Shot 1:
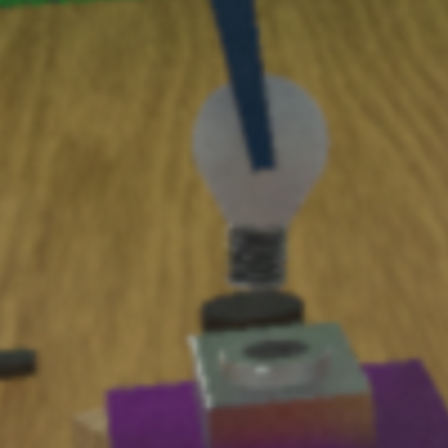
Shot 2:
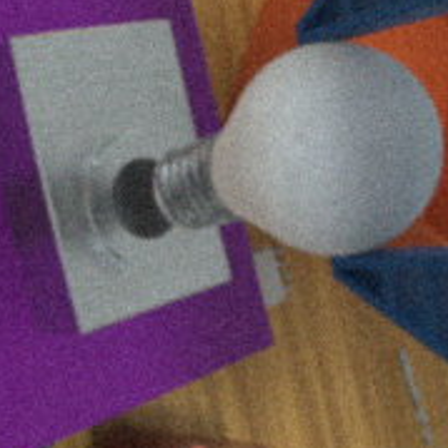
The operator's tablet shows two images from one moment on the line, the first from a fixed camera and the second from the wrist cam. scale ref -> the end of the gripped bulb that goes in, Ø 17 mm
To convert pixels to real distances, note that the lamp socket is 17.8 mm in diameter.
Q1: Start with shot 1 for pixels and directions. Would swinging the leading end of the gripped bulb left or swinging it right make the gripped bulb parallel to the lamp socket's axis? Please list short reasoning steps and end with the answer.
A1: Leading end at [256, 283]
30 mm back along its center line: [259, 172]
If it were straight, that would be at [247, 174]
The difference has a component of 11.9 px right
At about 3.79 px/mm, that's 11.9 / 3.79 = 3.1 mm
Its rear end leans asin(3.1 / 30) = 6° that way, so its leading end points left
Answer: Right
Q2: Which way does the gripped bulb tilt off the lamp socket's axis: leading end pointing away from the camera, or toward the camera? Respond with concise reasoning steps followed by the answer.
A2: If it were straight, the gripped bulb would be seen about 74° from end-on
It's seen about 77° from end-on
Its rear end leans 77 - 74 = 3° away from the camera, so its leading end points toward the camera
Answer: Toward
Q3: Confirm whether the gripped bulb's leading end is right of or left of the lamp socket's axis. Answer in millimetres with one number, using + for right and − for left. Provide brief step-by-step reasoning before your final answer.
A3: Leading end at [256, 283], lamp socket at [275, 349]
Gap along the axis ≈ 18.5 mm
Pushed straight in, it lands at [261, 350]
Its miss has a component of 13.3 px left
Scale that way ≈ 3.75 px/mm
Offset = 13.3 / 3.75 = 3.5 mm
Answer: -3.5
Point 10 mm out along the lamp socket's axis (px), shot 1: [272, 313]
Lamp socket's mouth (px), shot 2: [146, 198]
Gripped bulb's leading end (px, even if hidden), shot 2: [183, 189]
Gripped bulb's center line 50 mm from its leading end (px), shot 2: [392, 133]
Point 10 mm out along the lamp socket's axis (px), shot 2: [173, 193]
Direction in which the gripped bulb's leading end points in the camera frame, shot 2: [-0.77, 0.19, 0.61]
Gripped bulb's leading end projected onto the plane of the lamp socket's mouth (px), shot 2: [133, 199]
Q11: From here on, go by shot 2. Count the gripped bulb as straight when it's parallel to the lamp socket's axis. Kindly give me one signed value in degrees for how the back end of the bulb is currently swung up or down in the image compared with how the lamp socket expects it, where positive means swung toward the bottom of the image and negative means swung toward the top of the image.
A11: -3°
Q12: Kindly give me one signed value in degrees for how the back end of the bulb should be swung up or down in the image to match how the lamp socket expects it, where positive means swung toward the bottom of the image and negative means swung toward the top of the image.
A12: +3°
